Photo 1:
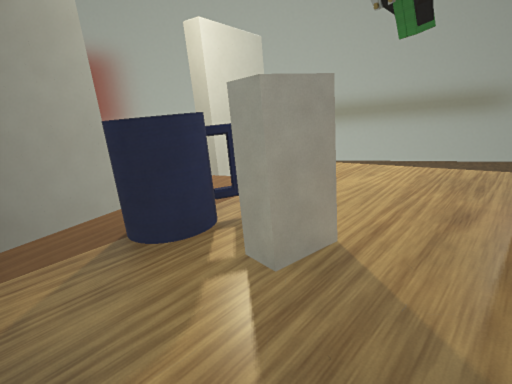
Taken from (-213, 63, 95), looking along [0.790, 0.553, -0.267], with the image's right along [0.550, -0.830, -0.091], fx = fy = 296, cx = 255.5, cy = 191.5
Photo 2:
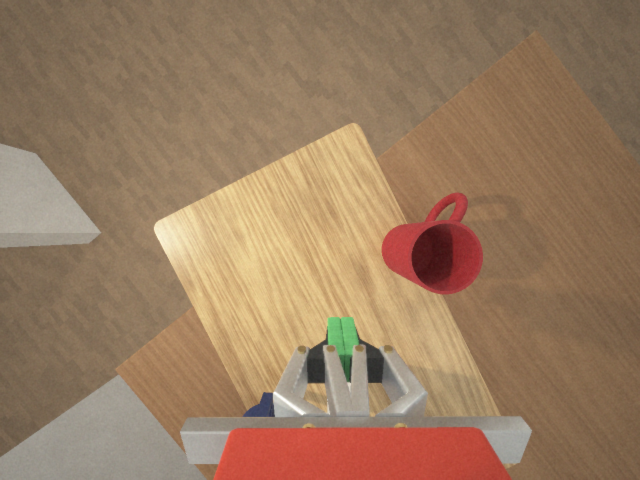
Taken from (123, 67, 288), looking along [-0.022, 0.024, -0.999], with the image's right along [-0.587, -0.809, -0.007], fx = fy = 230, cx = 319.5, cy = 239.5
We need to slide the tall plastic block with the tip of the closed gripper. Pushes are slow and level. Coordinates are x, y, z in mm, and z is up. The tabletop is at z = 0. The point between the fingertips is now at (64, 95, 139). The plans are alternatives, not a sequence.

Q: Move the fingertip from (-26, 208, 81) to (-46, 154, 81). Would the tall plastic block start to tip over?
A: Yes

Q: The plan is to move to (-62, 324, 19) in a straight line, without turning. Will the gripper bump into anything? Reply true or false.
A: true
